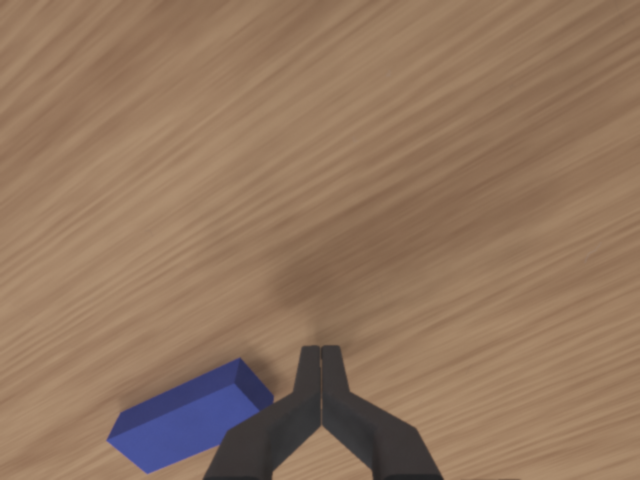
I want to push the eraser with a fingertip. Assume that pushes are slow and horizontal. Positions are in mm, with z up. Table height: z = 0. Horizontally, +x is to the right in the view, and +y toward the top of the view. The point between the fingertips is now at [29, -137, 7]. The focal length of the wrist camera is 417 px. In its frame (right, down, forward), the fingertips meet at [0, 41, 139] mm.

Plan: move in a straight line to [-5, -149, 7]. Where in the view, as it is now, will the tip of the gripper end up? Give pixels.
[223, 388]

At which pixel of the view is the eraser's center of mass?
[192, 417]

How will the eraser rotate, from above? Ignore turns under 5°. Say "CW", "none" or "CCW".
CCW
